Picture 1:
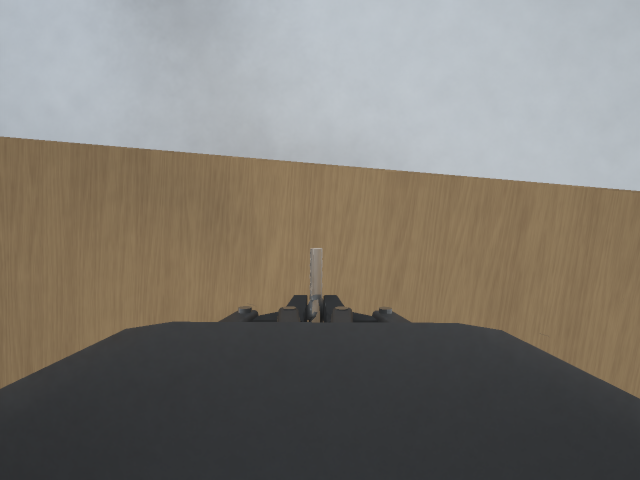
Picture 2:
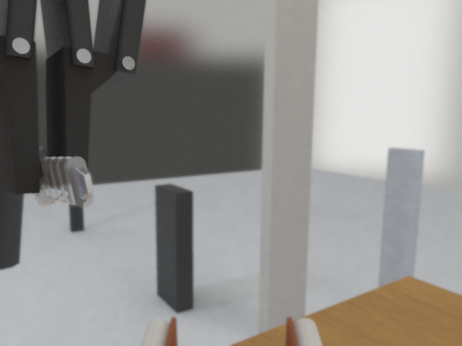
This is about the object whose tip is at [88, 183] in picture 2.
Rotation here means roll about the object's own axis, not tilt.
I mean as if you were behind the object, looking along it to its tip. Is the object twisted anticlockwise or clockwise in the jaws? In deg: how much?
clockwise, 11°
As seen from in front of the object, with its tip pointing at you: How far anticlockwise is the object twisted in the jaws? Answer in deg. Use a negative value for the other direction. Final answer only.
11
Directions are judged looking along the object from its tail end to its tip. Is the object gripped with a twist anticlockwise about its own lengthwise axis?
no
